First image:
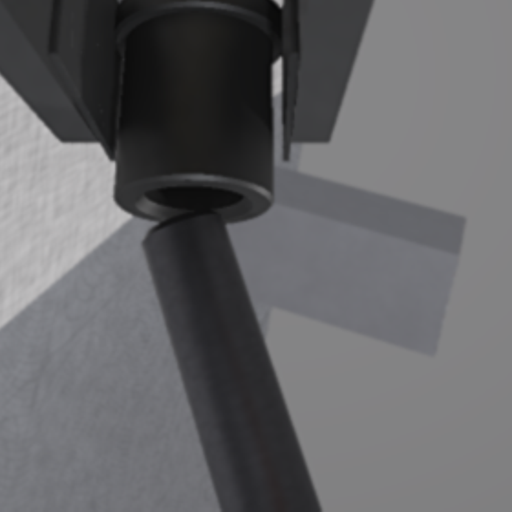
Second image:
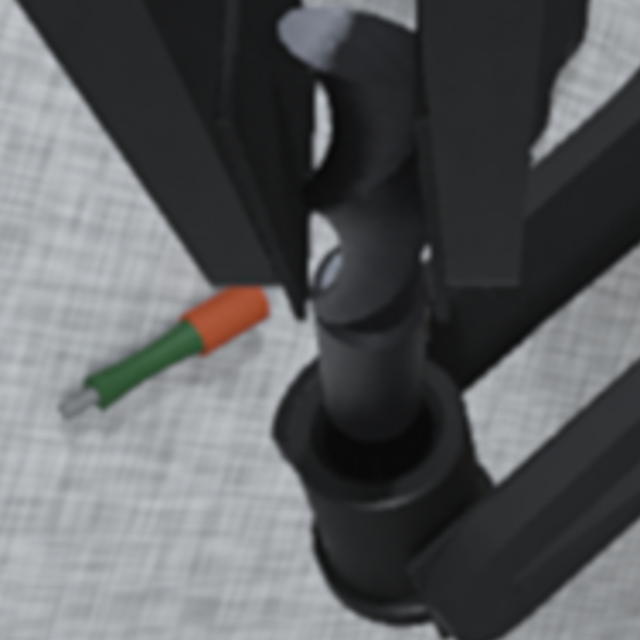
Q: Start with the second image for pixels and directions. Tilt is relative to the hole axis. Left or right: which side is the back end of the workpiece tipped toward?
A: Right
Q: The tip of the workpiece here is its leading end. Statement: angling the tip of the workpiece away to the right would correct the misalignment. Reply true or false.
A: true
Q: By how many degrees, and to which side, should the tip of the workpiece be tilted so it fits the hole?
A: 3.6° to the right
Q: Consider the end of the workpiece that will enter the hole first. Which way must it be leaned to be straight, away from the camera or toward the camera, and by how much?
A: Toward the camera, 19.8°
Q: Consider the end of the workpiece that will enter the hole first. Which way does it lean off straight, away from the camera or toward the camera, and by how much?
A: Away from the camera, 19.8°
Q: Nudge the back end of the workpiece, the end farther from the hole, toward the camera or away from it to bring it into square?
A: Away from it
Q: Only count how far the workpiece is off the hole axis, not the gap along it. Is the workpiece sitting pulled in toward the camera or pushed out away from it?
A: Pushed out away from the camera, 2 mm.
